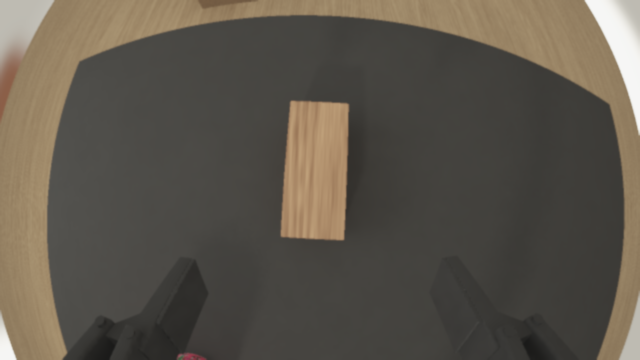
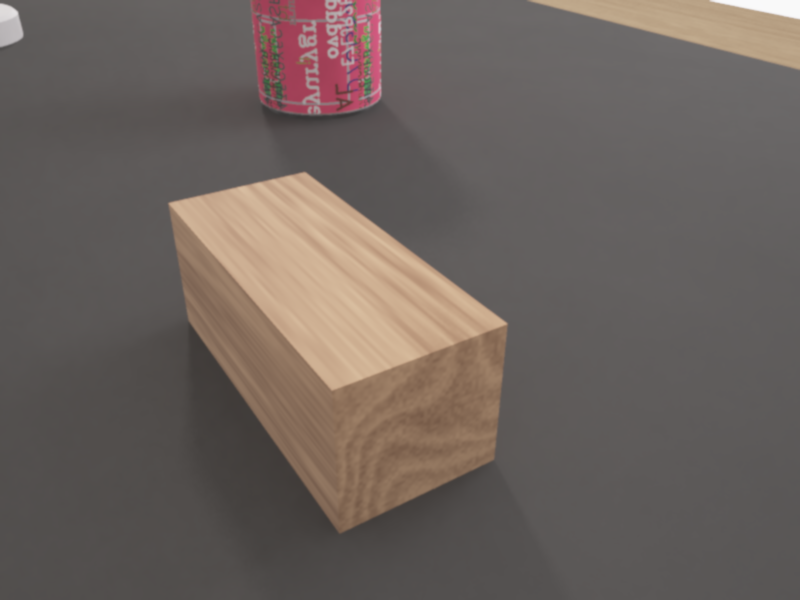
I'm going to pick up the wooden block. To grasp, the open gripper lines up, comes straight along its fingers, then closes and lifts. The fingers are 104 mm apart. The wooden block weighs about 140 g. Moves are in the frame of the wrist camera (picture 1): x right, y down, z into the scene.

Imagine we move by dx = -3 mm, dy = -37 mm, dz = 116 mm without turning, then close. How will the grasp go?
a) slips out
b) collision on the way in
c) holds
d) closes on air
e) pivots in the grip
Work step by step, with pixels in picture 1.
Open fingertips: (257, 187) and (375, 187)
Their height above the table: 20 mm
Way in: clear.
The fingers overlap it by 35 mm from their tips.
Width at the pads: 48 mm
Once gripped, the pads press on it head-on.
Weight: about 140 g
Center of mass: (316, 171)
The pads can hold that.
Answer: c

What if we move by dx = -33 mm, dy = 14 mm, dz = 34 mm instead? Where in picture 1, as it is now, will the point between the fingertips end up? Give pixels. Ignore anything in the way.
(261, 280)

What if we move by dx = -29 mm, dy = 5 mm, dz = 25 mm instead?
(264, 272)

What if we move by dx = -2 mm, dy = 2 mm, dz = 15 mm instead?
(314, 274)

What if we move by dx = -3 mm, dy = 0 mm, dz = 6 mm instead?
(311, 278)

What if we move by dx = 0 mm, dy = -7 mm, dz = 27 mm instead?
(319, 251)

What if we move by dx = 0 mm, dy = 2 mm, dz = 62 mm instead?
(319, 248)

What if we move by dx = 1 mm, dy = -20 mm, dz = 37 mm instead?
(320, 222)

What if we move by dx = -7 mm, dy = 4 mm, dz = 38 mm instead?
(307, 263)
